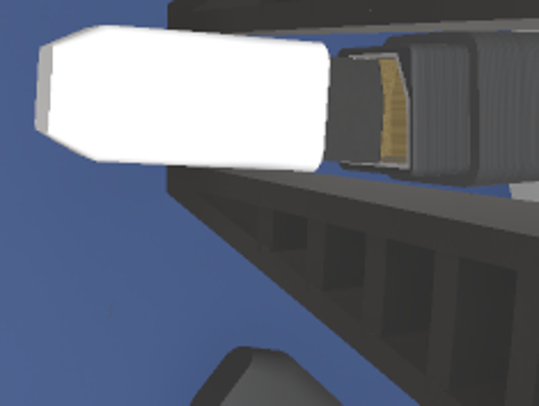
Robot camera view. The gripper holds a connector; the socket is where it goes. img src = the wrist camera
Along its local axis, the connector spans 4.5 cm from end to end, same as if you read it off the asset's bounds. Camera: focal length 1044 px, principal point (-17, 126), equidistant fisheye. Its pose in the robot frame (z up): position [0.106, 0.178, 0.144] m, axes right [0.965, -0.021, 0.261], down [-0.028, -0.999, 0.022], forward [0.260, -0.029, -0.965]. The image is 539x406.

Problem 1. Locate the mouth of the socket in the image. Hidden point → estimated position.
(373, 109)

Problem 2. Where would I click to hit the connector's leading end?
(360, 109)

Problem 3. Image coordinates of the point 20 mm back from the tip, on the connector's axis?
(226, 100)

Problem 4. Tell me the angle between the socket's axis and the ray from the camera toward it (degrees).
54°

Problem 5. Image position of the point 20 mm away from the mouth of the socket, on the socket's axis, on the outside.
(251, 113)

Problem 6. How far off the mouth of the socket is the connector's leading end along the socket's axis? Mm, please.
2.3 mm

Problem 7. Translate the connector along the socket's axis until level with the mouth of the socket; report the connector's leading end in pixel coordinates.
(373, 109)

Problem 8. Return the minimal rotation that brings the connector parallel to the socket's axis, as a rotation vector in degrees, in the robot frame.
[0, 9, 5]

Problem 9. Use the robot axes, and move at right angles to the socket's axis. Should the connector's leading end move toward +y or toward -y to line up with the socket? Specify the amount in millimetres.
0.0 mm

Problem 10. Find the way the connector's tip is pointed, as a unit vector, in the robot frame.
[0.98, -0.08, 0.16]

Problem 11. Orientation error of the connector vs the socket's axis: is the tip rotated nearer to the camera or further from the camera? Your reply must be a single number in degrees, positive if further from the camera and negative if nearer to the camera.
-9

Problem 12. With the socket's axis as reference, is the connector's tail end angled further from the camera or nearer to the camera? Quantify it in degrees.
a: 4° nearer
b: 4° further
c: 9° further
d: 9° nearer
c

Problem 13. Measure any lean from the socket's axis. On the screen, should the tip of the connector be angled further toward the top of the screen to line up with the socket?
Yes
